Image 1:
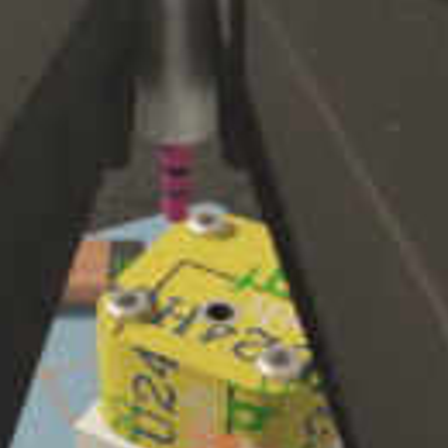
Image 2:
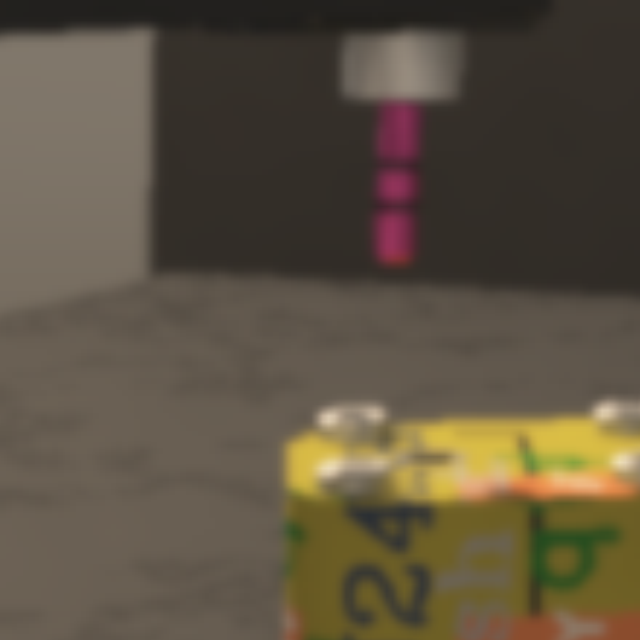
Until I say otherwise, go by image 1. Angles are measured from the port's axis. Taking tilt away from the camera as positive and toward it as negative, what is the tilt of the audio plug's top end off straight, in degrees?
+2°
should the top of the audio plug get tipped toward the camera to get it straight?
yes
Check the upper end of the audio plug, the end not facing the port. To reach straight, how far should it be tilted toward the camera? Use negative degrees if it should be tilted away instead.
2°
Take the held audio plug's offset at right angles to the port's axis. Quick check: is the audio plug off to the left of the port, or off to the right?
It's off to the left.
